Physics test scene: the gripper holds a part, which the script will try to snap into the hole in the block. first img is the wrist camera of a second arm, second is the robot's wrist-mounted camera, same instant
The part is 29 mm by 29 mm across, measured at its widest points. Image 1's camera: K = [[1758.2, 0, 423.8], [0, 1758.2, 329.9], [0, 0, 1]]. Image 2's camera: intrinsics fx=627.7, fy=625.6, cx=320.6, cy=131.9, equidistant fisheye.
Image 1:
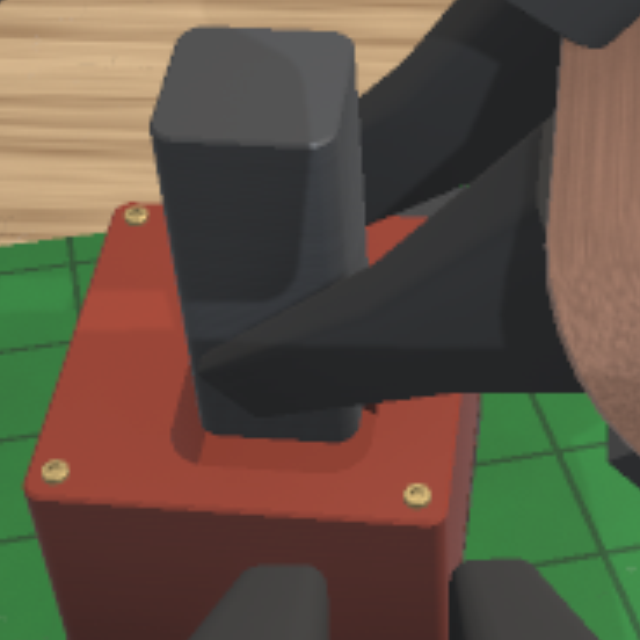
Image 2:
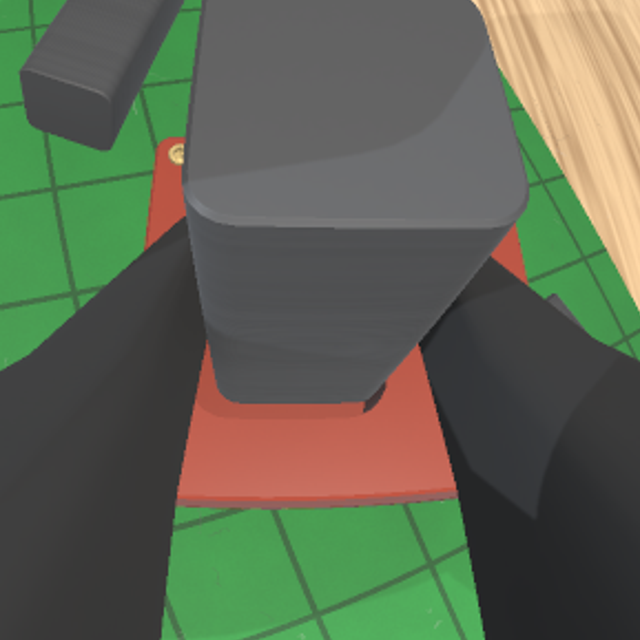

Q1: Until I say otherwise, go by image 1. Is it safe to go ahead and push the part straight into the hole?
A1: Yes. It's lined up and straight, so push it straight in.
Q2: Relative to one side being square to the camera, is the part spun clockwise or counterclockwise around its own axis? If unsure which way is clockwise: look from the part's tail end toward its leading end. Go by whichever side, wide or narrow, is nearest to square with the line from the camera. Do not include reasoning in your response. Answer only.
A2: Clockwise
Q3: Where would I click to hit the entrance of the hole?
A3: [280, 392]
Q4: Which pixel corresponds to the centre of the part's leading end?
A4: [288, 381]
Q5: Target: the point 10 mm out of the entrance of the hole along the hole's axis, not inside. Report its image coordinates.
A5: [275, 355]
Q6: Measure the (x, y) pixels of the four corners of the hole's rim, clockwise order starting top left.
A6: [200, 316], [390, 327], [366, 476], [162, 463]
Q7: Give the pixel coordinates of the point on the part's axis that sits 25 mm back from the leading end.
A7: [277, 285]
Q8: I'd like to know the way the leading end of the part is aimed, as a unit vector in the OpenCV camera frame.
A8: [0.02, 0.69, 0.72]
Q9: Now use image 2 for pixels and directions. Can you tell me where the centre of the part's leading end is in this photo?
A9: [296, 328]
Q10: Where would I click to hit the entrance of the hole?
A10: [286, 323]
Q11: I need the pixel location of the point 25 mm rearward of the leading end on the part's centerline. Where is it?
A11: [308, 276]
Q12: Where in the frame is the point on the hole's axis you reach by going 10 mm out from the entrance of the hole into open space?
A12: [289, 305]
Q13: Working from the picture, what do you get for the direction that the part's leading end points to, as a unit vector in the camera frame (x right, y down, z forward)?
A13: [-0.11, 0.59, 0.80]
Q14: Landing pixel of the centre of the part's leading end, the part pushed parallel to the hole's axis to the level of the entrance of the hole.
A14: [295, 330]
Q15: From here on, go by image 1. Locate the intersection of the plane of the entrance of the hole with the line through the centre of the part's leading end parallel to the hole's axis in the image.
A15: [289, 386]
